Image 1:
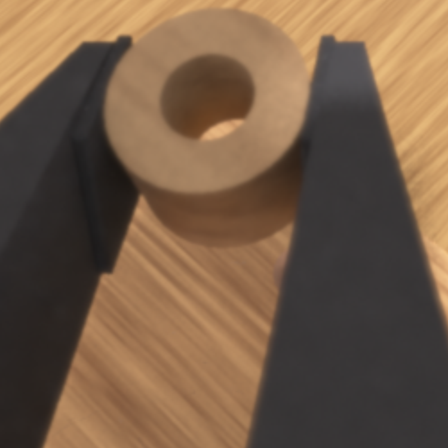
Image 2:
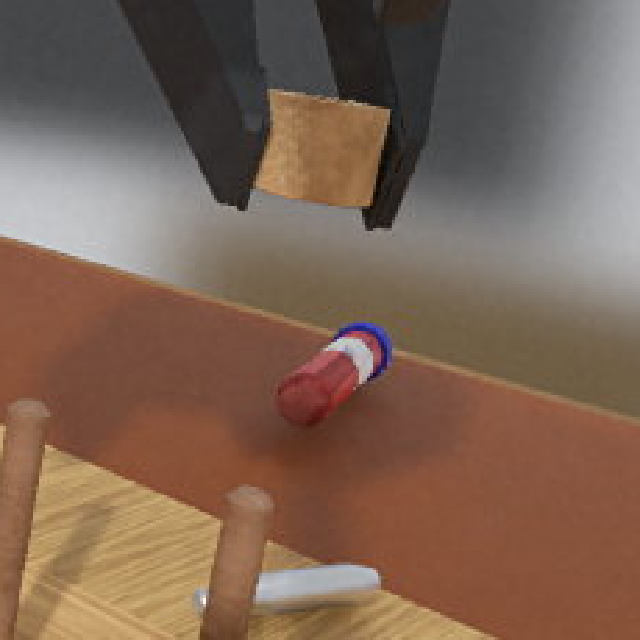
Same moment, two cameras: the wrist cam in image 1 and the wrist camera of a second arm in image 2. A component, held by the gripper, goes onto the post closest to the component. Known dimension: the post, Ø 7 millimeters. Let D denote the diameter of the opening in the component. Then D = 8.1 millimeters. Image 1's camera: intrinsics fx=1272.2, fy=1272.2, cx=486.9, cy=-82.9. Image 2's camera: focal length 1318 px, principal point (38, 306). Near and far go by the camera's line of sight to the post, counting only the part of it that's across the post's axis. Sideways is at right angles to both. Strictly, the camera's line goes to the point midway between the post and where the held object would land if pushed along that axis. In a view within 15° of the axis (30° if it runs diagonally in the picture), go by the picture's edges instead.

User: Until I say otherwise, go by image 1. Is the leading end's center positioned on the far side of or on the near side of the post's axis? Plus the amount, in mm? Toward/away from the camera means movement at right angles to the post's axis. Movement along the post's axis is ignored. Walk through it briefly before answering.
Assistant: Image 1: leading end at (234, 159), post at (299, 267)
Image 2: leading end at (308, 195), post at (252, 491)
Let g be the gap along the axis, d the offset away from image 1's camera, and s the offset to the right in image 1
s ≈ -2.2 mm
In image 1 it looks 11.5 mm out along the axis: 0.34 g + 0.94 d + 0.02 s = 11.5
In image 2 it looks 42.3 mm out along the axis: 0.95 g - 0.25 d - 0.2 s = 42.3
Solving: g = 43.2 mm, d = -3.3 mm
Answer: Near side, 3.3 mm
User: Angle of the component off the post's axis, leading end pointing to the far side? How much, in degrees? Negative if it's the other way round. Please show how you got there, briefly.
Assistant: Leading end at (234, 159)
10 mm back along its center line: (215, 113)
If it were straight, that would be at (215, 113)
The difference has a component of 0.0 px to the near side
At about 10.23 px/mm, that's 0.0 / 10.23 = 0.0 mm
Its tail end leans asin(0.0 / 10) = 0° that way
Answer: 0
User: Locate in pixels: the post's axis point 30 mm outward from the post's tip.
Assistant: (264, 173)
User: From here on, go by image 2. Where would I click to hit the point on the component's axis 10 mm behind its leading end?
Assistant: (322, 125)
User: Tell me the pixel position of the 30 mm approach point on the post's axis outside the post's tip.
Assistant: (292, 292)
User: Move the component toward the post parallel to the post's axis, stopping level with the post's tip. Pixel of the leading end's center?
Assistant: (251, 481)
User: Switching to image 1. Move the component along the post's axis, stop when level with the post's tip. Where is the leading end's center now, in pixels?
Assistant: (293, 300)
